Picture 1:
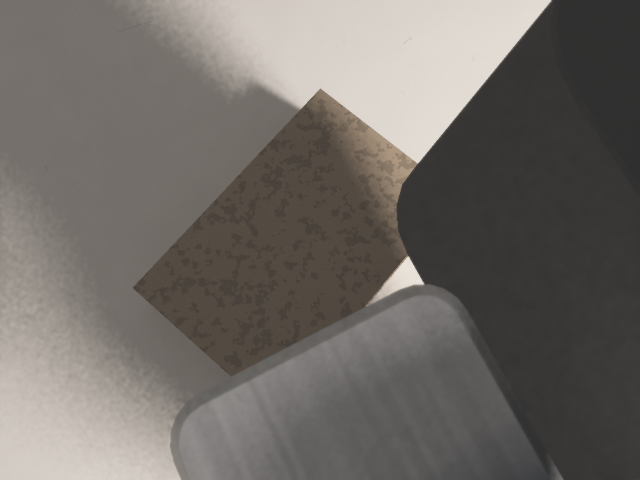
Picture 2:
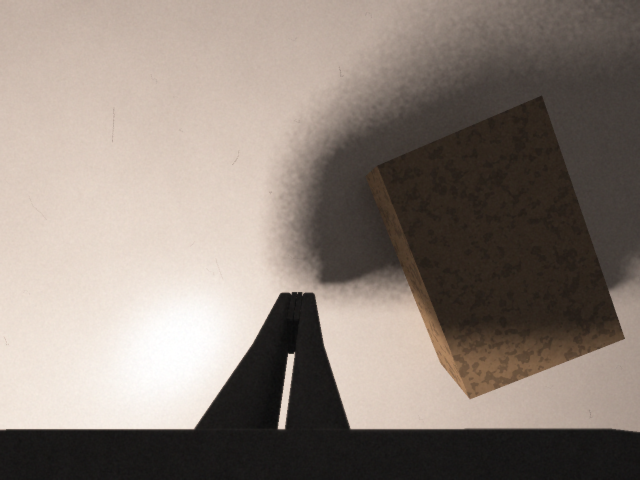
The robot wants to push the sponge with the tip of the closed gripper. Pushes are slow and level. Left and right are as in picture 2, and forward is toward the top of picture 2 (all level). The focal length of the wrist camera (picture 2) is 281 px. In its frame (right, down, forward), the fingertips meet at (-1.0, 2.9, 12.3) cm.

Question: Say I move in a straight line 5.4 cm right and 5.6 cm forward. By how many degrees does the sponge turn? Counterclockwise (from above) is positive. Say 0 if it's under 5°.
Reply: -23

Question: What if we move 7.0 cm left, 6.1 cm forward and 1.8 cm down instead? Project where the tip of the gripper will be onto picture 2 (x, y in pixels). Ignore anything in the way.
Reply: (154, 171)

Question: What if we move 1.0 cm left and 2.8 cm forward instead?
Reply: (273, 243)
